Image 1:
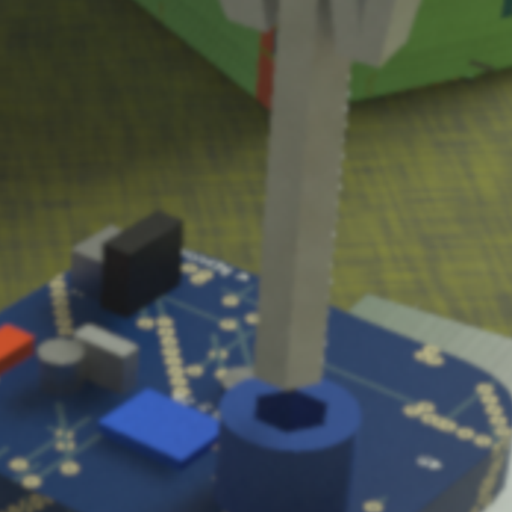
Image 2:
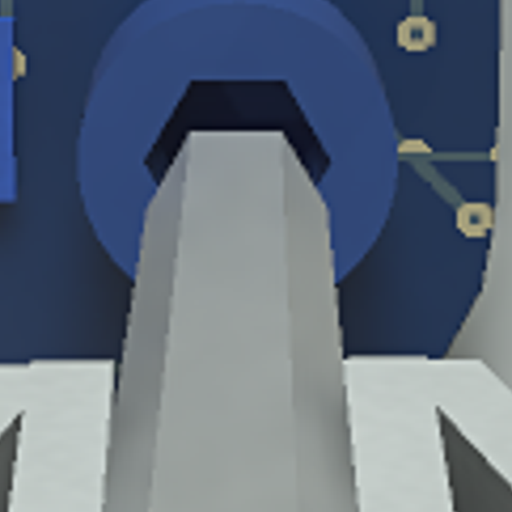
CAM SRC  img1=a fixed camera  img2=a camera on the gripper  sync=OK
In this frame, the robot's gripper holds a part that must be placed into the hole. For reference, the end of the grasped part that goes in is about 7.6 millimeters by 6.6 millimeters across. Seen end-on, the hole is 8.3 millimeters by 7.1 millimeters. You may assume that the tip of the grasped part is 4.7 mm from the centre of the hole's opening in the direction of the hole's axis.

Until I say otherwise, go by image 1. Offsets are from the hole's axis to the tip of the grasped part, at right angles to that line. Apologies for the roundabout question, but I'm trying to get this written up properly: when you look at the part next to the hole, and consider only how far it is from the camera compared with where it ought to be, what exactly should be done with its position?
Move it farther from the camera

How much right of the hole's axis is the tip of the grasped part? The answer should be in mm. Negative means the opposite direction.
-0.6

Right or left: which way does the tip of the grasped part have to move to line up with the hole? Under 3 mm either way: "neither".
neither

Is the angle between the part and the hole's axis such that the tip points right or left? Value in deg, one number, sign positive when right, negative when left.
0

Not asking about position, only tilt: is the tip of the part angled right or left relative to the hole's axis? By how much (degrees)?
0 degrees

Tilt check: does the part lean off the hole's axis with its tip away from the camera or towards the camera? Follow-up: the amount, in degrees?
towards, 1 degree
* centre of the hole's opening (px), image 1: (290, 410)
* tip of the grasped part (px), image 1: (287, 373)
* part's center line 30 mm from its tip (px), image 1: (311, 81)
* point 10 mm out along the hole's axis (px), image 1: (298, 322)
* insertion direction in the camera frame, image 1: [0.00, 0.77, 0.64]
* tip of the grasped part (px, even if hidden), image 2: (236, 205)
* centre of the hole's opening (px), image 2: (237, 161)
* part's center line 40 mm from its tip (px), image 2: (229, 468)
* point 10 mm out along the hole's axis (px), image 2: (239, 210)
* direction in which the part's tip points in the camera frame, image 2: [0.04, -0.23, 0.97]
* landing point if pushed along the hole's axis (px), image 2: (235, 183)
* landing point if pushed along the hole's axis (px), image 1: (284, 414)

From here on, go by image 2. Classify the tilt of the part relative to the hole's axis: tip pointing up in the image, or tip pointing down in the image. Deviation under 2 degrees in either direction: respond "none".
none
